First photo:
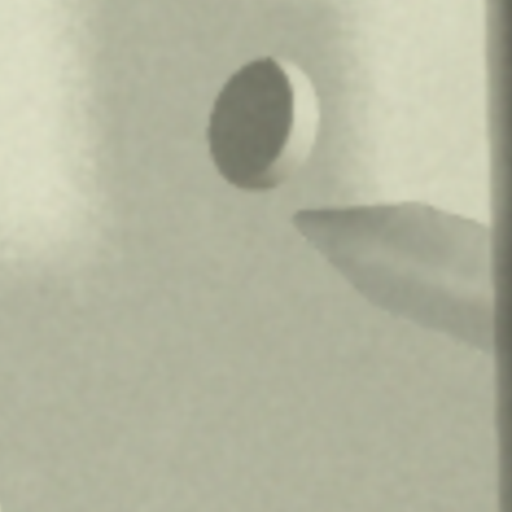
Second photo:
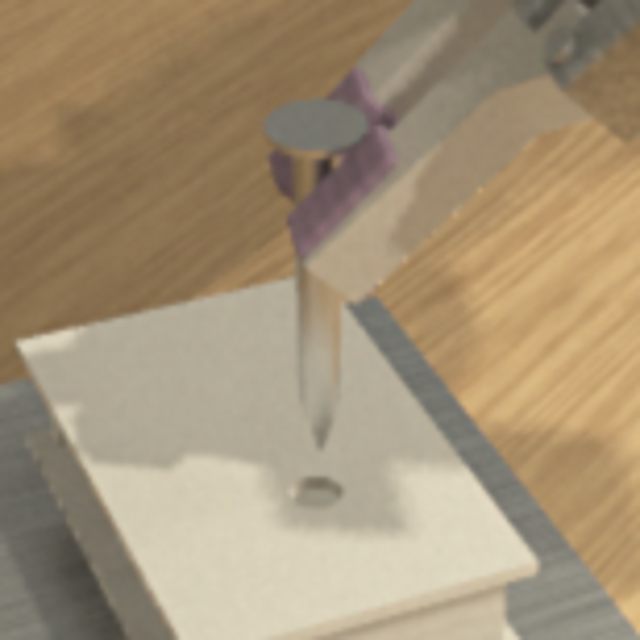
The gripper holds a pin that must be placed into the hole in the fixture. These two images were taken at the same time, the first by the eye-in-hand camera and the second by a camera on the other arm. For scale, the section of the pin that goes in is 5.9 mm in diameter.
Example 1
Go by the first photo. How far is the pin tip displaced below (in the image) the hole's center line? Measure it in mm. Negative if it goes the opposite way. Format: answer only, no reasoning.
4
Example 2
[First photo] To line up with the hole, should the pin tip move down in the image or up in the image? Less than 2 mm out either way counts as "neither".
Up
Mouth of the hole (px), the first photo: (264, 124)
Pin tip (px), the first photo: (298, 218)
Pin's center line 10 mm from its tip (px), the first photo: (419, 263)
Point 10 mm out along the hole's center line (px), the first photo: (381, 165)
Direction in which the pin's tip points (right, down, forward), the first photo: [-0.67, -0.25, 0.70]
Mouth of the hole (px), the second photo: (316, 492)
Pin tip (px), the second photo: (321, 447)
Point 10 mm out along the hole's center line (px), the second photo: (315, 433)
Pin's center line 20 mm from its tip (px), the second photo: (319, 326)
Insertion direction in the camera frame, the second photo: [-0.01, 0.79, 0.61]
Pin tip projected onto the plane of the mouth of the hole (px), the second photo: (321, 474)
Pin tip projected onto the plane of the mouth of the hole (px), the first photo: (247, 199)
